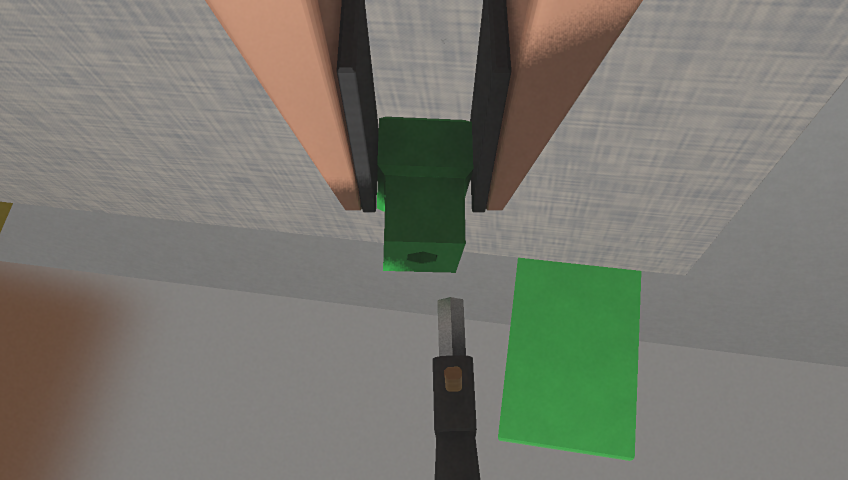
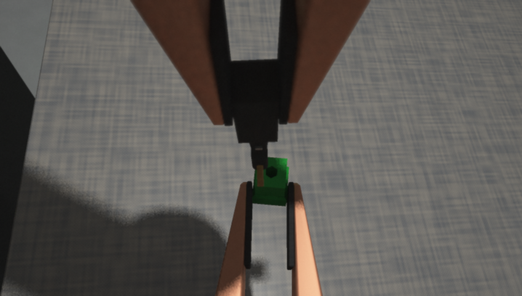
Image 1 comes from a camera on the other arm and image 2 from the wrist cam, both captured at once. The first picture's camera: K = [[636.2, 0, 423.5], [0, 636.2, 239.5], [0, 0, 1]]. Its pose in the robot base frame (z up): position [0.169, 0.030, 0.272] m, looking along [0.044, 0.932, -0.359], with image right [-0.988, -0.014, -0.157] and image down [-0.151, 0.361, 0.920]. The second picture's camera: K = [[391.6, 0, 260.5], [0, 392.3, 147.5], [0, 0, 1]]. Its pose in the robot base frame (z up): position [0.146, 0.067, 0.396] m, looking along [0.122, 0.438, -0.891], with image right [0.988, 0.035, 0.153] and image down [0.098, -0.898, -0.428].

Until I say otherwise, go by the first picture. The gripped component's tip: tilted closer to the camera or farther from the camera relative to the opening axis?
Farther

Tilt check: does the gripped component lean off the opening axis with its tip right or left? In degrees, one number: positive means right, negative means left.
-1

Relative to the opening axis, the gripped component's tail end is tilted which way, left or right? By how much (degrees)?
1° right

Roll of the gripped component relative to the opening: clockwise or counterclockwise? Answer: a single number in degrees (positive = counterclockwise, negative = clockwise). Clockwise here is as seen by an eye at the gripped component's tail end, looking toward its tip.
+7

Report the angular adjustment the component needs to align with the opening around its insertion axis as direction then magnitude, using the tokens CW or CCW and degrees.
CW 7

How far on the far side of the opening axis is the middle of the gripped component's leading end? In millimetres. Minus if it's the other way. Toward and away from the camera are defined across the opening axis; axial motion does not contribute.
+1.0
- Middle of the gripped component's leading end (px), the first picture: (450, 301)
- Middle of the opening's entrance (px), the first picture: (422, 258)
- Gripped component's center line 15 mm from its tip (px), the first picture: (453, 389)
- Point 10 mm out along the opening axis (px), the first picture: (421, 313)
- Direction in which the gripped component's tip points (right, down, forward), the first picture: [-0.02, -0.90, 0.43]
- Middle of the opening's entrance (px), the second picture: (271, 171)
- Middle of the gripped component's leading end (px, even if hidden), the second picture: (260, 163)
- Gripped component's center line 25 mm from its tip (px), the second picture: (258, 140)
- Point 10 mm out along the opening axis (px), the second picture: (271, 163)
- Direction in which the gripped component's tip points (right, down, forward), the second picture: [0.02, 0.37, 0.93]
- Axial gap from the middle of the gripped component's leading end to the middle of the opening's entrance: 7.7 mm
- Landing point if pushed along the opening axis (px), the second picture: (260, 169)
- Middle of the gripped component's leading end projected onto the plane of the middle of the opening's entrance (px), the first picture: (449, 259)
